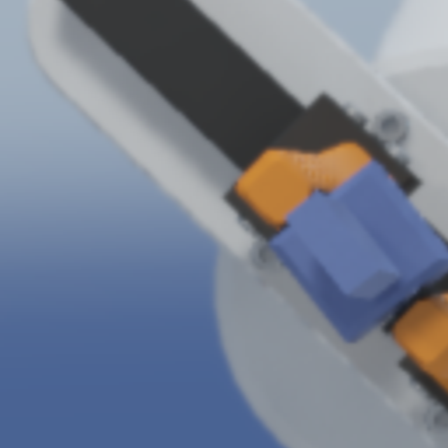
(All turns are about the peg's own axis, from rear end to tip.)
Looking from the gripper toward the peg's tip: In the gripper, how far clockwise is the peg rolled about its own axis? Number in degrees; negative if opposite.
-8
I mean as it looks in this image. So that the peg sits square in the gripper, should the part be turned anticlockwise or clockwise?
Anticlockwise
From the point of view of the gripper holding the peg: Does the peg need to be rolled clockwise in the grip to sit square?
Yes
